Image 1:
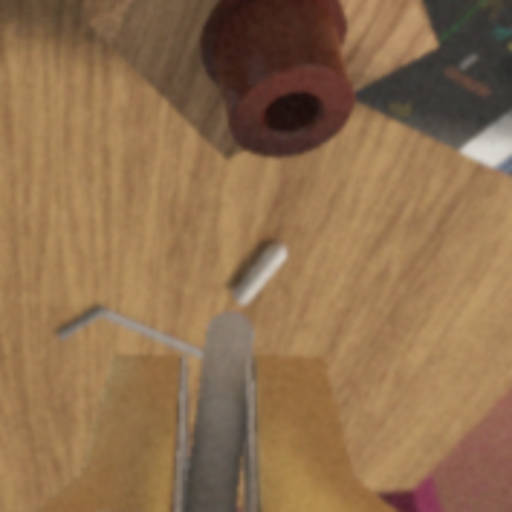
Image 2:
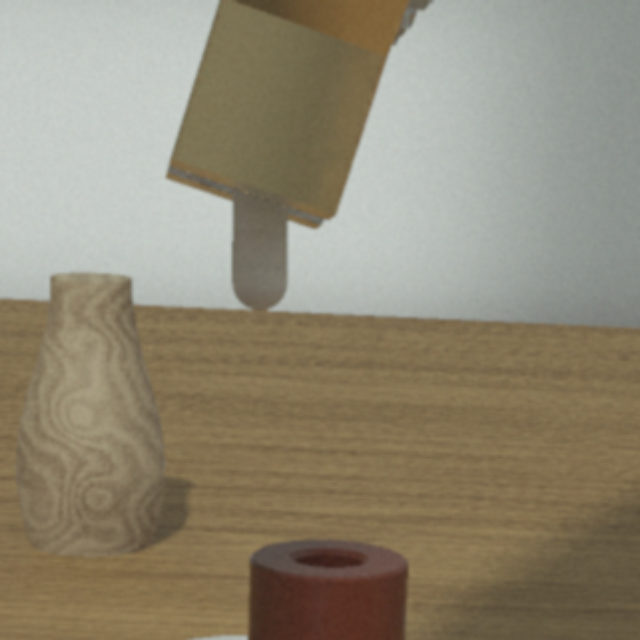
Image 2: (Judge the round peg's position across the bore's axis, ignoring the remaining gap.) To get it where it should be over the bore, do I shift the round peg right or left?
right

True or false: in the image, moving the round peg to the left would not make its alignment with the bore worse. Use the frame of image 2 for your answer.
False

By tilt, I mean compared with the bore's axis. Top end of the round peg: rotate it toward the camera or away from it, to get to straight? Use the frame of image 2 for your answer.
Toward

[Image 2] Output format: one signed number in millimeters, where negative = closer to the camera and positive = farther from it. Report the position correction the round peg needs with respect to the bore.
-13
